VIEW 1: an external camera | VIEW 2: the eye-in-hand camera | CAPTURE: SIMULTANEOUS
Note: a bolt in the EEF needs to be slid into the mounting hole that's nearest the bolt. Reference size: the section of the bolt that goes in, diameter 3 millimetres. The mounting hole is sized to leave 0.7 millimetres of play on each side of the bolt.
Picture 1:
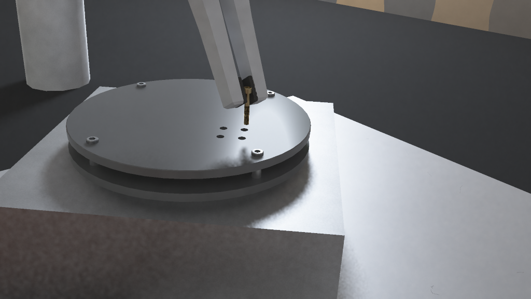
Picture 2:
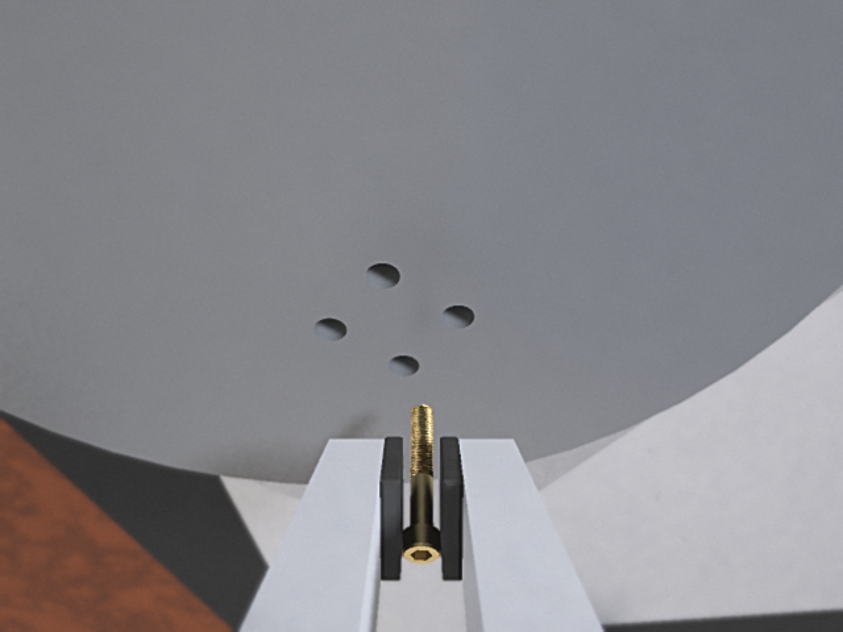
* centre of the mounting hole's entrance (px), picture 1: (241, 138)
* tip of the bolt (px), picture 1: (246, 124)
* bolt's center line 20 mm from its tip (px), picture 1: (247, 89)
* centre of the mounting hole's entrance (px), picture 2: (403, 366)
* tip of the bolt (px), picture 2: (422, 410)
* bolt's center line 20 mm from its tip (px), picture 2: (421, 543)
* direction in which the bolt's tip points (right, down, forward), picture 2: [0.00, -0.71, 0.71]
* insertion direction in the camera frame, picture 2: [0.00, -0.71, 0.71]
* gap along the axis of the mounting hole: 8.1 mm
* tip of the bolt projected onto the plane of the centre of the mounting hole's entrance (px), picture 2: (422, 365)
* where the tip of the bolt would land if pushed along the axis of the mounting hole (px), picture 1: (245, 137)
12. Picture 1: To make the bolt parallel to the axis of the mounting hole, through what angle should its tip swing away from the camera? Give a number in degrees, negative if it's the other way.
0
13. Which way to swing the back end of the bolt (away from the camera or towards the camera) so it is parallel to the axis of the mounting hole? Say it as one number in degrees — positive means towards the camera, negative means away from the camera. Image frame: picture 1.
0
